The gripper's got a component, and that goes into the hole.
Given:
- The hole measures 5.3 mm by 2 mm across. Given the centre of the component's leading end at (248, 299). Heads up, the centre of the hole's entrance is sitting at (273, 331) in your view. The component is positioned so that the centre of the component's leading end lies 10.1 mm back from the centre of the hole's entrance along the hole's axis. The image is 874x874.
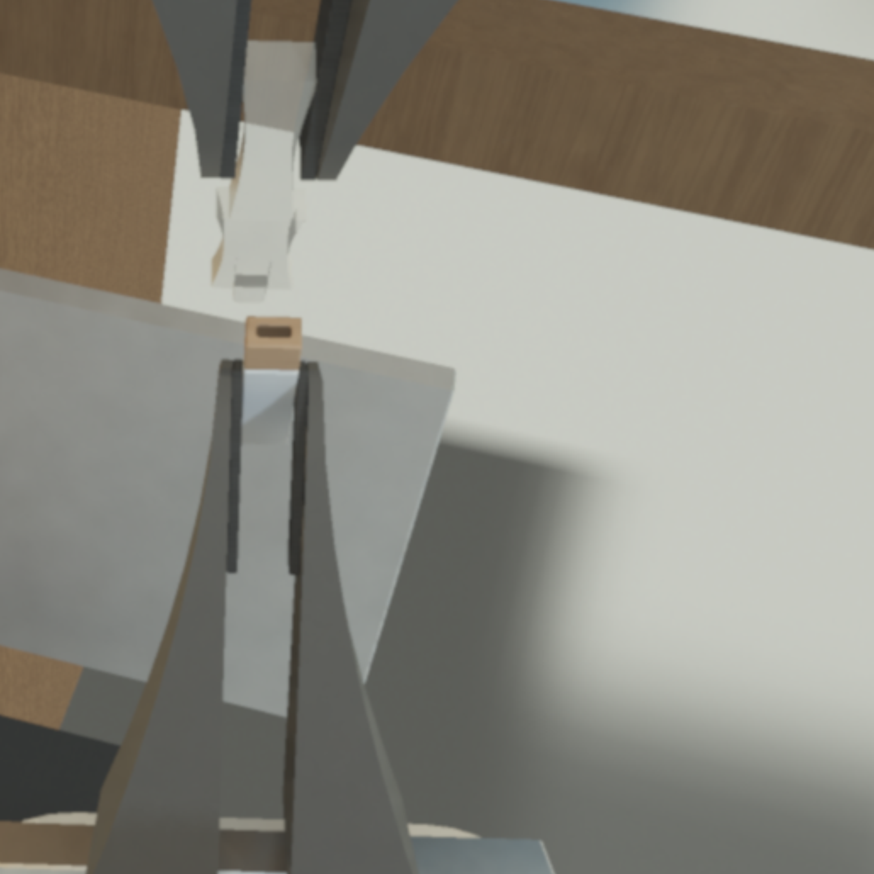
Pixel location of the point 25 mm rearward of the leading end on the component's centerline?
(261, 203)
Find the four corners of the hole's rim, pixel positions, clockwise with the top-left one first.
(256, 324), (291, 325), (291, 337), (256, 336)
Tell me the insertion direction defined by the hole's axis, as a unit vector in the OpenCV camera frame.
[0.01, 0.35, 0.94]
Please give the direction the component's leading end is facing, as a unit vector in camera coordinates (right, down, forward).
[-0.03, 0.36, 0.93]
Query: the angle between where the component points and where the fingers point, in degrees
0
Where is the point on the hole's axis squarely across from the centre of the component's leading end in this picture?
(276, 299)
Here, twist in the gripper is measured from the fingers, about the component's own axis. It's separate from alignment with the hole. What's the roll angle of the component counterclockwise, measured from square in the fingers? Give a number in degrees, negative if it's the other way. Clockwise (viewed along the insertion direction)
0
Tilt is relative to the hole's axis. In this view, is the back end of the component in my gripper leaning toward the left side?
No
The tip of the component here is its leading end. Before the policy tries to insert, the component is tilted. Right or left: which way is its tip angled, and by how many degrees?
Left, 2 degrees
